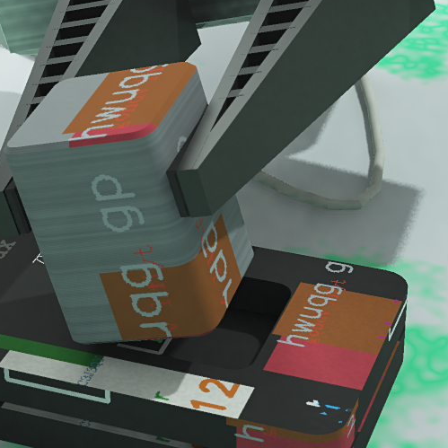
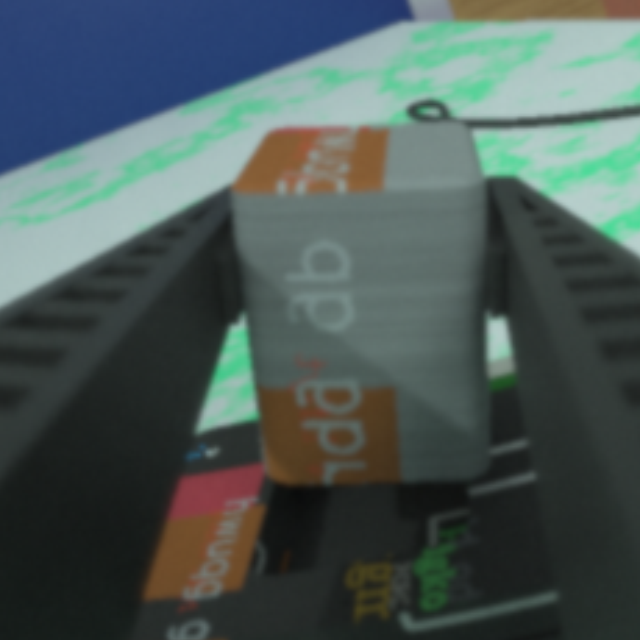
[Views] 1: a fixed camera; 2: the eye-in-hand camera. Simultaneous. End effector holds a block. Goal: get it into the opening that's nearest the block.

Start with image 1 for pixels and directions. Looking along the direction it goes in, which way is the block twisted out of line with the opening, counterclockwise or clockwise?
It's twisted 2.6° counterclockwise out of line.
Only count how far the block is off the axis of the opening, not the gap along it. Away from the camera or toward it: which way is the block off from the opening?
toward
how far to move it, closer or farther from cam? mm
farther, 3.9 mm
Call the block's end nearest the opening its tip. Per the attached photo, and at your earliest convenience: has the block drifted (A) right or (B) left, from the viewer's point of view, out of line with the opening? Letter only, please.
B
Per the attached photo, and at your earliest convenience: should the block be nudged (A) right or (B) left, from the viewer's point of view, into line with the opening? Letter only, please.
A
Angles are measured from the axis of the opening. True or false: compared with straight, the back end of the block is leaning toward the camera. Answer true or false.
false
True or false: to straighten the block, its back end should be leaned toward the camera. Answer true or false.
true
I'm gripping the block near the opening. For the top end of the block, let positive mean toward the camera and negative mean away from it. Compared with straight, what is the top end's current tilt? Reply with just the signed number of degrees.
-4.6
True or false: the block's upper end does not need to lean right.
false
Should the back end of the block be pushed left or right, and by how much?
Right, 15.2°
